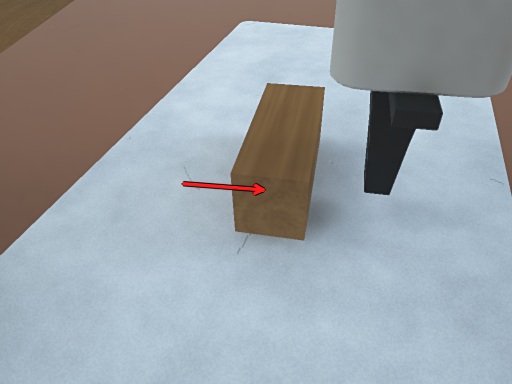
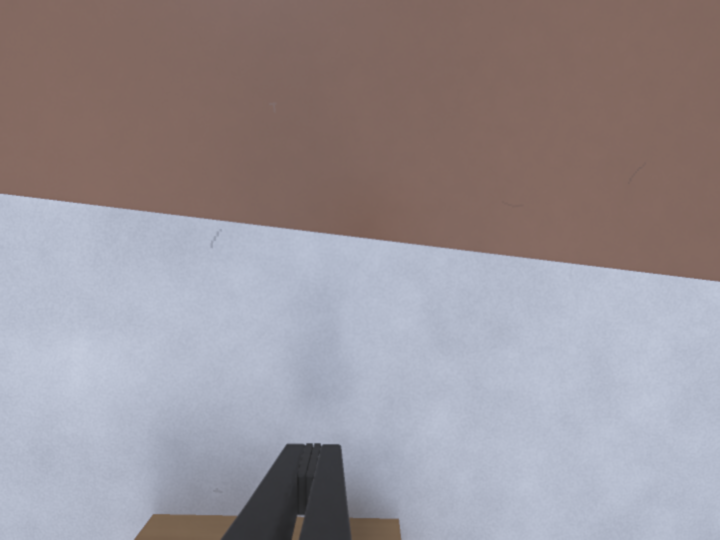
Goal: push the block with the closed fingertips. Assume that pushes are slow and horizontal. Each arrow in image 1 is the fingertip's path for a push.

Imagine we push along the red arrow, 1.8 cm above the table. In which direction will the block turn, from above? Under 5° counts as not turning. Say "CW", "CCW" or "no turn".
CCW

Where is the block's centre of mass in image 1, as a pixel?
(283, 153)
